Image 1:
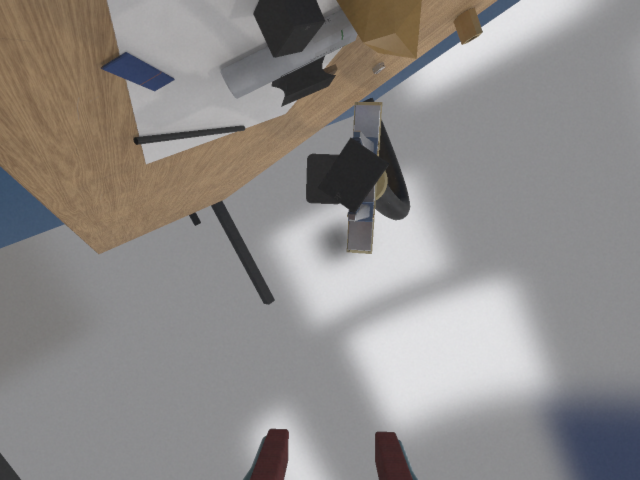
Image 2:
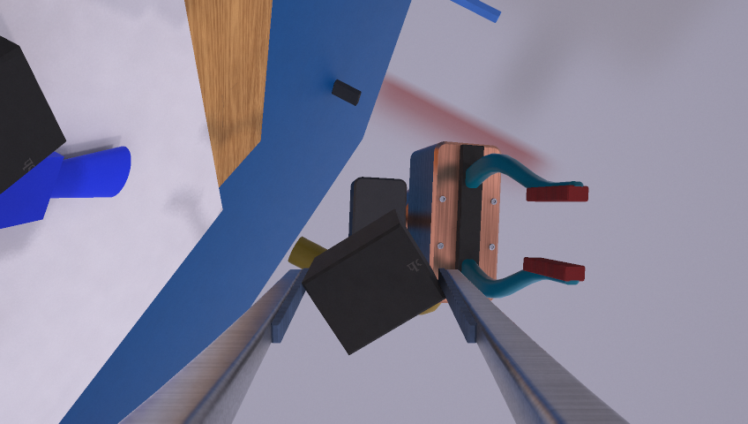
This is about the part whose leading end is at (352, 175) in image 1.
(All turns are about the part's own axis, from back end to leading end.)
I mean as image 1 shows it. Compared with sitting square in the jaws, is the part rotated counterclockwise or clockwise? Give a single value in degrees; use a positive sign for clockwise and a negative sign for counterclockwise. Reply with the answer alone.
32

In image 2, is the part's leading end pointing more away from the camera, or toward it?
away

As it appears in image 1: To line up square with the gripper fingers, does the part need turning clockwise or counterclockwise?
counterclockwise
